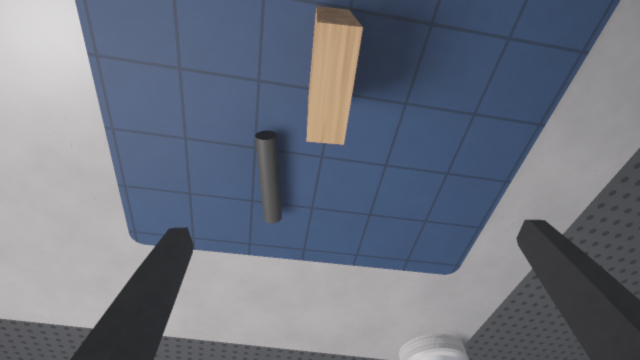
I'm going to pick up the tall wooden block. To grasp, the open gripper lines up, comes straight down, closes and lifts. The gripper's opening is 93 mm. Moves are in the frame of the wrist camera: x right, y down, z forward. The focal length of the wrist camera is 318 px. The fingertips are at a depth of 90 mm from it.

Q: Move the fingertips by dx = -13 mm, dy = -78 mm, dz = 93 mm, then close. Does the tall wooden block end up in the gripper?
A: Yes

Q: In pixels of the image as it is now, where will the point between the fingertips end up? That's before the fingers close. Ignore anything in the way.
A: (314, 70)

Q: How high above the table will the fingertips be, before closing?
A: 46 mm

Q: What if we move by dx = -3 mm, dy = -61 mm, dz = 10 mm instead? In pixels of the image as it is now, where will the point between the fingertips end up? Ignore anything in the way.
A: (341, 32)

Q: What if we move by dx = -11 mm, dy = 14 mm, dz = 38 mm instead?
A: (317, 251)

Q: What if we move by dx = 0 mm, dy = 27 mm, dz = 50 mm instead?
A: (342, 276)

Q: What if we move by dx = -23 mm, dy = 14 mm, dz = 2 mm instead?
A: (276, 280)
